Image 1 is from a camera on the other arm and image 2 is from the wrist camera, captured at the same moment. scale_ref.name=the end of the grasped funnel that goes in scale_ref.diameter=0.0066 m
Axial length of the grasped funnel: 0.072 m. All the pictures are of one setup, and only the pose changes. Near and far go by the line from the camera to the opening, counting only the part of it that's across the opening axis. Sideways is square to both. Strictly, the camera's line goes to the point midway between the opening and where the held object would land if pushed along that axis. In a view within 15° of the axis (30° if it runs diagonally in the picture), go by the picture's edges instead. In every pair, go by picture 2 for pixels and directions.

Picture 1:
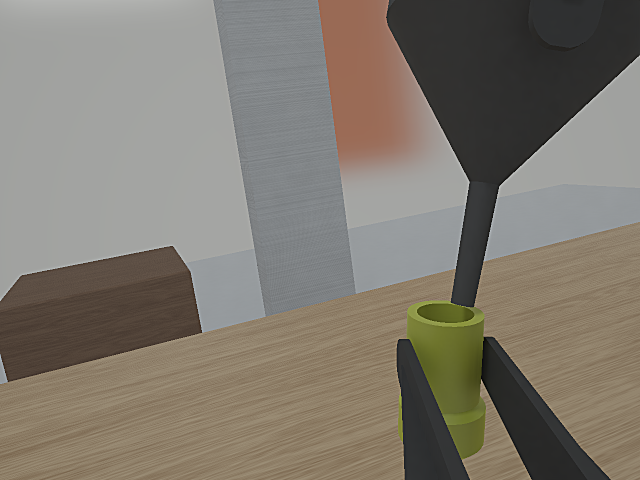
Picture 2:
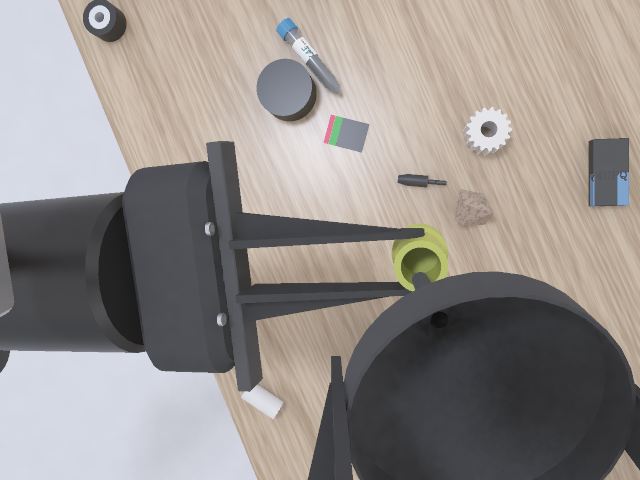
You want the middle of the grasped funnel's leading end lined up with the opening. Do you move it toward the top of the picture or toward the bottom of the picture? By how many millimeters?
Up, 4 mm
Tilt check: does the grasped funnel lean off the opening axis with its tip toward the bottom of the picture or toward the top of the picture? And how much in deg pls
Up, 10°
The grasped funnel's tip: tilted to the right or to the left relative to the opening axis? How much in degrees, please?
Left, 10°
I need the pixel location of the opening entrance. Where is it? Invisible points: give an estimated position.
[420, 266]

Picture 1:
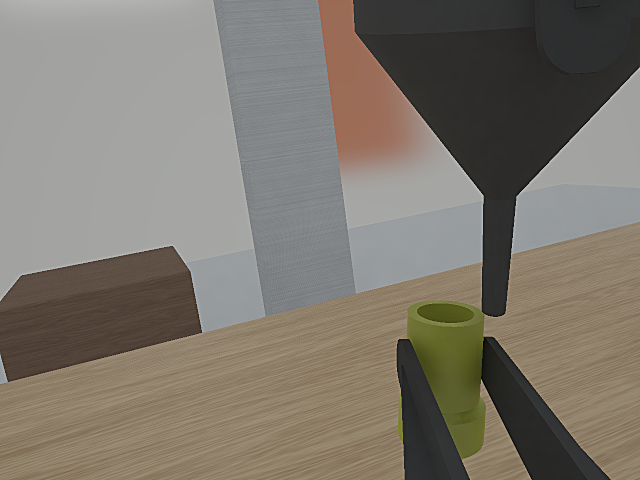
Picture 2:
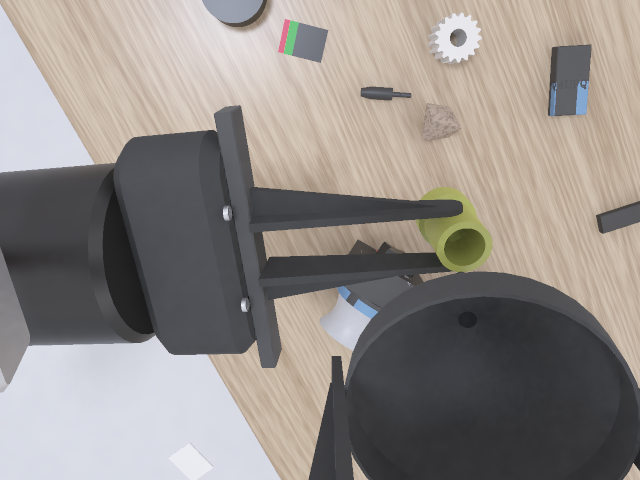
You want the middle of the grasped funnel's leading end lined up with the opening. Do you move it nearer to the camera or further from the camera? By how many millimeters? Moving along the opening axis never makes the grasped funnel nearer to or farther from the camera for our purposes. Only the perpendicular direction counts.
Nearer, 9 mm
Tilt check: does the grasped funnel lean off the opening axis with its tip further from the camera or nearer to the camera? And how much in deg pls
Further, 9°
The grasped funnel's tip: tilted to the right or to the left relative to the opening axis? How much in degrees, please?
Right, 8°
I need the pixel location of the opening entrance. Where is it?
[464, 247]

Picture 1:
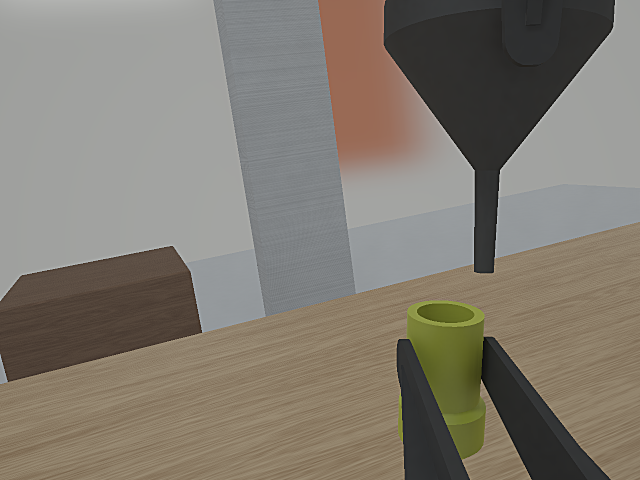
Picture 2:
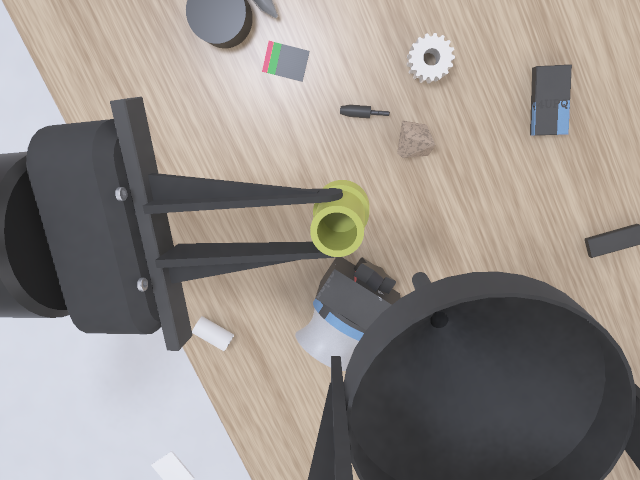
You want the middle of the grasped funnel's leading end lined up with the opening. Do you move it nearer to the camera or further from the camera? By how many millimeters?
Nearer, 16 mm
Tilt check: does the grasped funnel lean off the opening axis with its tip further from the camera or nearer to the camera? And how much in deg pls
0°
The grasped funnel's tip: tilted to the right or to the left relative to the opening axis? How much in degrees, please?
Left, 6°
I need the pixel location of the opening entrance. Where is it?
[337, 231]

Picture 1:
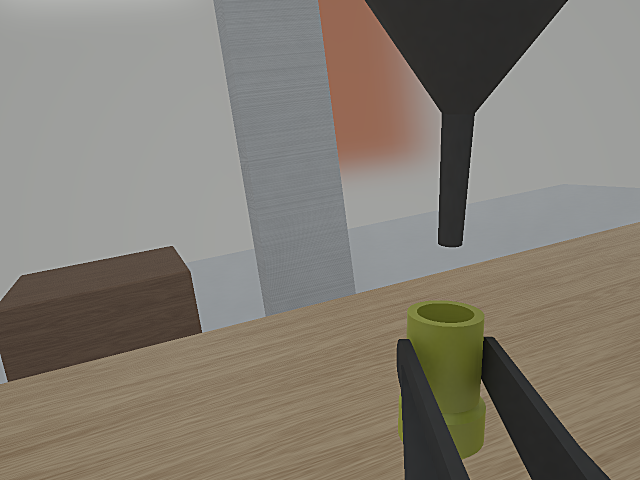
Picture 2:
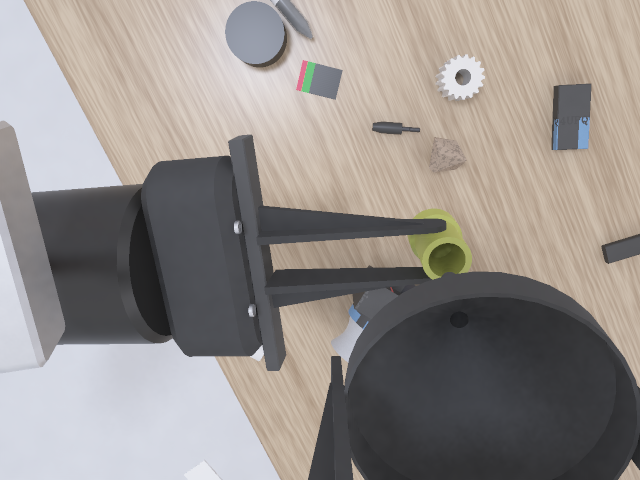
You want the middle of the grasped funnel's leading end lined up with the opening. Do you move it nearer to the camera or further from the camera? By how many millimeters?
Further, 1 mm
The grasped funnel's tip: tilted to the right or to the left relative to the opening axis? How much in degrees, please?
Right, 5°
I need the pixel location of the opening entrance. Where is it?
[447, 260]
